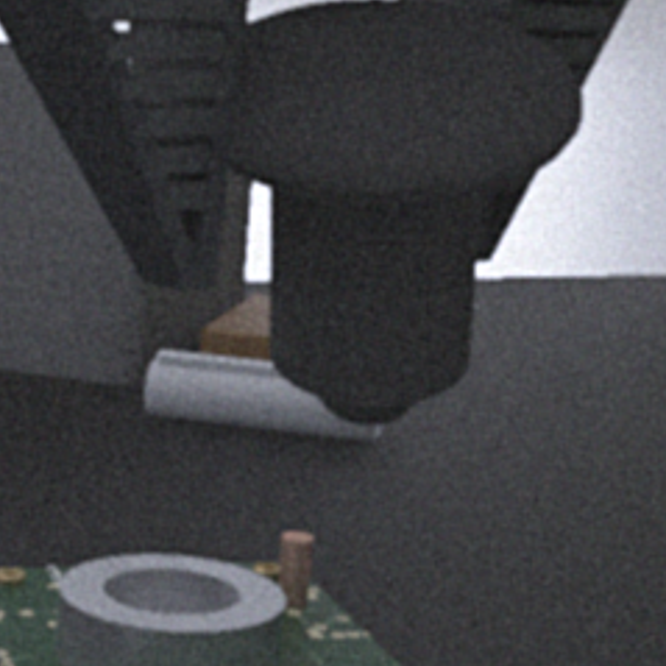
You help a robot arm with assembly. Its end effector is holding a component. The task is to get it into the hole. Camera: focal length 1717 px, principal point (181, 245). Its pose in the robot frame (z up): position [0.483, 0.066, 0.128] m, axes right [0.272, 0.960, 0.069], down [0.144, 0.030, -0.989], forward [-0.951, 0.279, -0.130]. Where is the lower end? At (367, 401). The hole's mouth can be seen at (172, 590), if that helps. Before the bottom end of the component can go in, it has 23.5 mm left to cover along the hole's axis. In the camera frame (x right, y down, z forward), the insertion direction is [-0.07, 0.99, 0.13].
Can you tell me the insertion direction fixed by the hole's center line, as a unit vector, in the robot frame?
[0.00, 0.00, -1.00]

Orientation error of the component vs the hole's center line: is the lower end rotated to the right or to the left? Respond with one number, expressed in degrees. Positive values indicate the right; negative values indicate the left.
3

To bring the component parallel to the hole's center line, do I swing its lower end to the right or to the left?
Left

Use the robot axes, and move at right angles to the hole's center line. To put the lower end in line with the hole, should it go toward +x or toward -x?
-x

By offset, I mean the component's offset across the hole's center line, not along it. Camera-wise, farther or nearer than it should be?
Farther

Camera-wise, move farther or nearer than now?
Nearer

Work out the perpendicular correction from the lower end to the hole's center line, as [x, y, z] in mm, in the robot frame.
[-3.6, -20.8, 0.0]

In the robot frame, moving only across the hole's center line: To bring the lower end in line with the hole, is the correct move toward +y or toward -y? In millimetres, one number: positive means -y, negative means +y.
20.8

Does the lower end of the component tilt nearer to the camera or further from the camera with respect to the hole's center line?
Further

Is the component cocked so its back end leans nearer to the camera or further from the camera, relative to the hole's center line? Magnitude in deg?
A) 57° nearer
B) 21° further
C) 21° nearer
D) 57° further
C
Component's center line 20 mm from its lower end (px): (372, 249)
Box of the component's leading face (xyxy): [324, 378, 409, 425]
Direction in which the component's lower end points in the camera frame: [0.02, 0.88, 0.48]
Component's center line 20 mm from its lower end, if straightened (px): (381, 230)
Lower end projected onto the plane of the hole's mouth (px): (350, 596)
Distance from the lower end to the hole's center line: 21.1 mm
